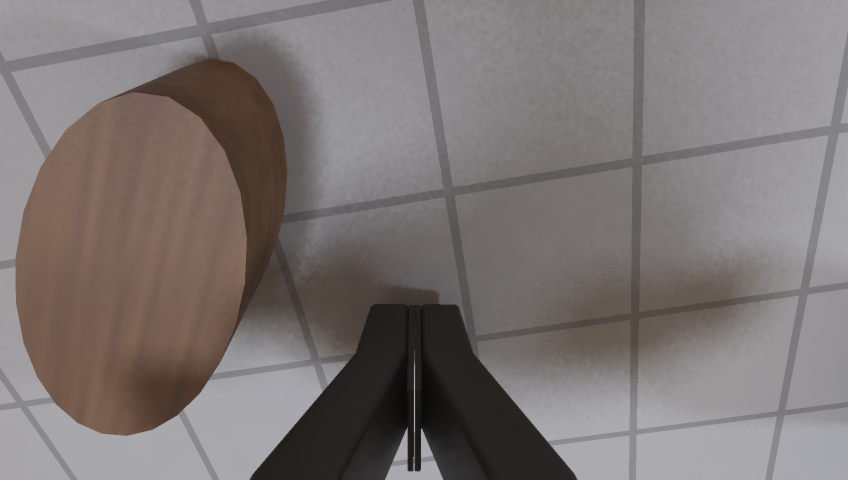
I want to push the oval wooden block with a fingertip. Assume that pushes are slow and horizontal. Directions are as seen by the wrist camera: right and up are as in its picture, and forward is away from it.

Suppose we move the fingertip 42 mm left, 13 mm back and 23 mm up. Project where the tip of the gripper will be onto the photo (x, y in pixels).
(226, 249)

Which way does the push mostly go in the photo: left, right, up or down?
left

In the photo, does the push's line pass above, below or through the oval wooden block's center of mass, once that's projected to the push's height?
Through it

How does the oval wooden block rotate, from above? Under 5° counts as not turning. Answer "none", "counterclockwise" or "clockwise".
none

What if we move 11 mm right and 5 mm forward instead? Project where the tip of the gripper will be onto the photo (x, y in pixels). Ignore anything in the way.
(456, 339)
